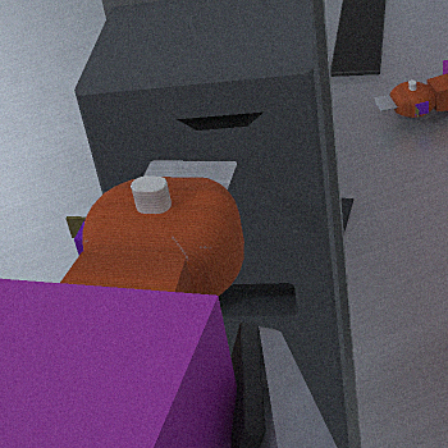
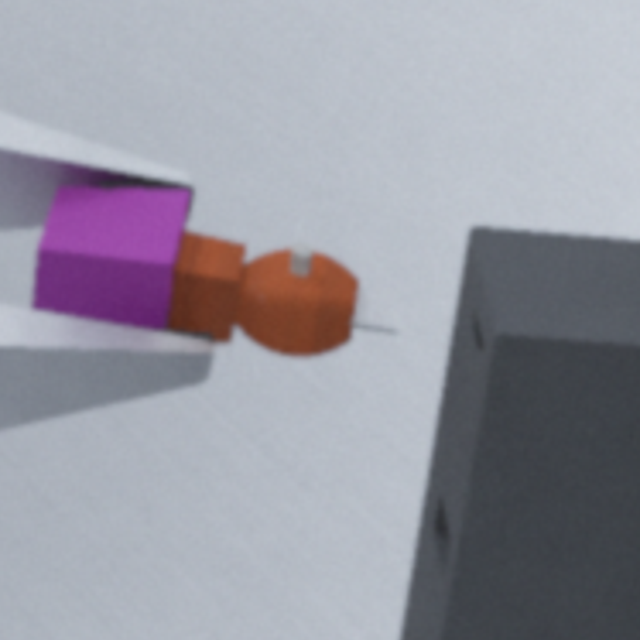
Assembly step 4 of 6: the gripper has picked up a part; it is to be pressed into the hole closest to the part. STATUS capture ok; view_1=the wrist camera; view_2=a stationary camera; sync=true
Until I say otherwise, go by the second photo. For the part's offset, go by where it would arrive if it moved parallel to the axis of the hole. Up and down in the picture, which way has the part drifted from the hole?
Up
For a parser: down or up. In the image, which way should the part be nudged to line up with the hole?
down
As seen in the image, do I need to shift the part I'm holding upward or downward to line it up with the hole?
downward
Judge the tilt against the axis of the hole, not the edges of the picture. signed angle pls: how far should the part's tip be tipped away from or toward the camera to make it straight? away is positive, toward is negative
+8°
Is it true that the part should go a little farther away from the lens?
No
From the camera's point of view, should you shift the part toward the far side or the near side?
The near side
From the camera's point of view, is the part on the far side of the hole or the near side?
The far side
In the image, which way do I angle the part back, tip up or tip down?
Tip up
